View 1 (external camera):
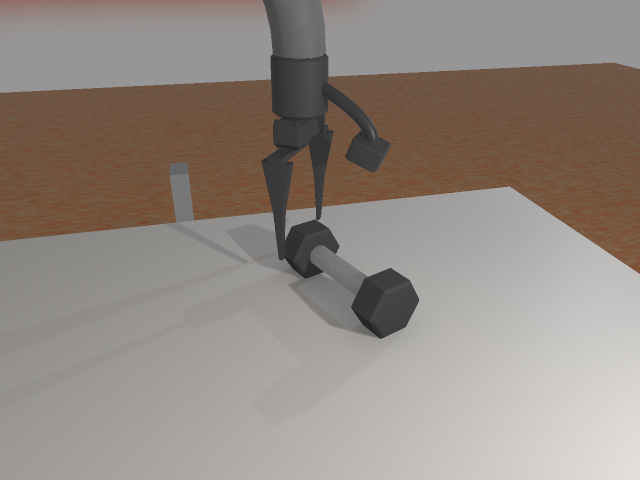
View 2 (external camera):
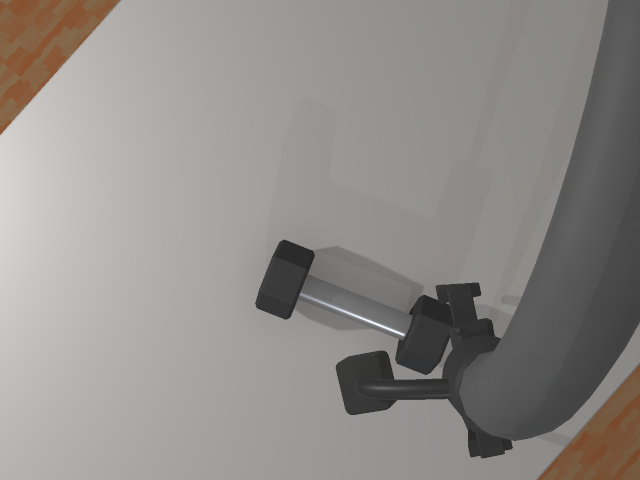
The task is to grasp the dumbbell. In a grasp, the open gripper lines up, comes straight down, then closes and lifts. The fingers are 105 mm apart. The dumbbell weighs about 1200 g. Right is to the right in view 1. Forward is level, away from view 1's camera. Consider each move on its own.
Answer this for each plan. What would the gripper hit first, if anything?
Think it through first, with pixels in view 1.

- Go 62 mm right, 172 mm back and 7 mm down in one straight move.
Path of the gripper's tip: (301, 237) to (361, 331)
Height above the table: 31 mm to 23 mm
After 57 mm, a finger hits the dumbbell at (331, 240).
Answer: The dumbbell

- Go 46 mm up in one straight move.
Path of the gripper's tip: (301, 237) to (301, 203)
Height above the table: 31 mm to 76 mm
Nothing is in the way.
Answer: Nothing

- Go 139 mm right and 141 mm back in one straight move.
Path of the gripper's tip: (301, 237) to (438, 306)
Height above the table: 31 mm to 31 mm
After 110 mm, a finger hits the dumbbell at (355, 297).
Answer: The dumbbell
